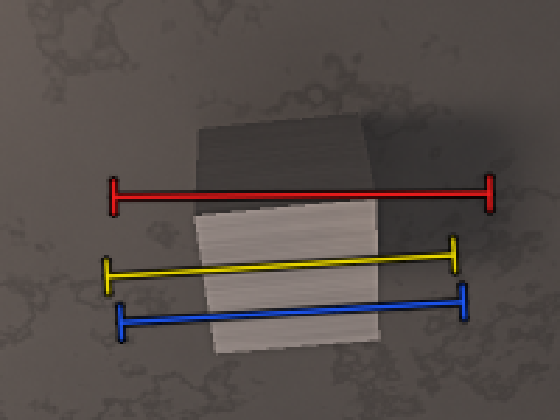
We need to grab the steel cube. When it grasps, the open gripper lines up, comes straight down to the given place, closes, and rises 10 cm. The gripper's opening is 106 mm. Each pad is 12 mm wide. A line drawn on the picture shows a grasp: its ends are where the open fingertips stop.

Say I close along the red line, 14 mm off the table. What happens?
It's held firmly, and lifts cleanly.
